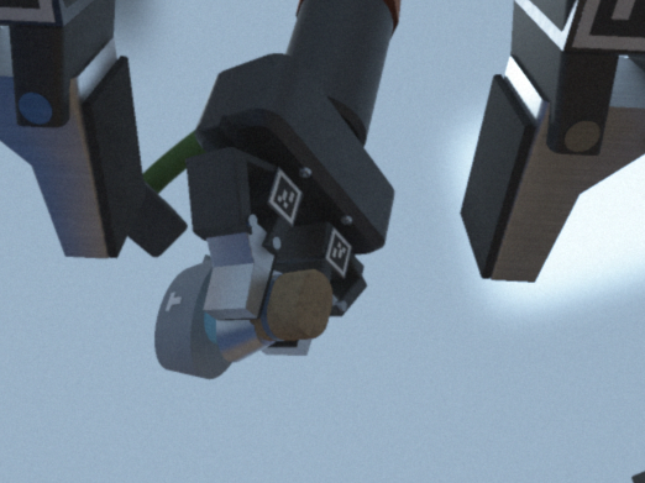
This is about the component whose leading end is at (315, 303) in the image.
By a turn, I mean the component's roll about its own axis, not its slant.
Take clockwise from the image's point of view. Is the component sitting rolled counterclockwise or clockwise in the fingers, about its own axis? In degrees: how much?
counterclockwise, 3°
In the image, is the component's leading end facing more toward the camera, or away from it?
toward
